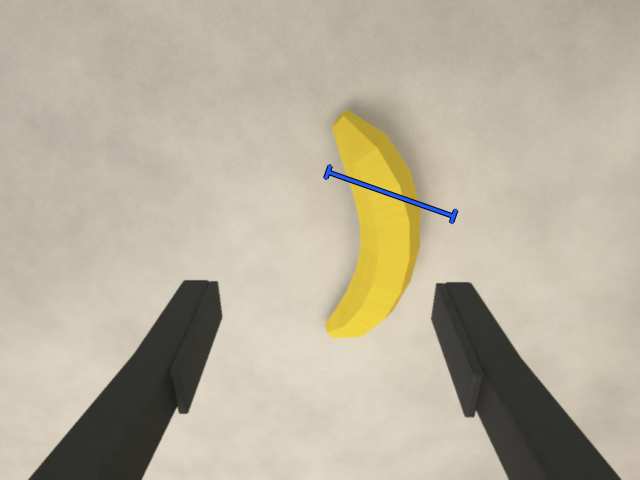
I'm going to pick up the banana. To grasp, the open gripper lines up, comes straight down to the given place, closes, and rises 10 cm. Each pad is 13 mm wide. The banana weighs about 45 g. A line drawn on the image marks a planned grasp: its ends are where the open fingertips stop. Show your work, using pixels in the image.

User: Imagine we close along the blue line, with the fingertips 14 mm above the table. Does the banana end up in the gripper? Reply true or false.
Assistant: Open fingertips: (327, 172) and (453, 216)
Way in: clear.
The fingers overlap it by 10 mm from their tips.
They meet a corner or a slope.
That's too steep for friction to hold.
Answer: false
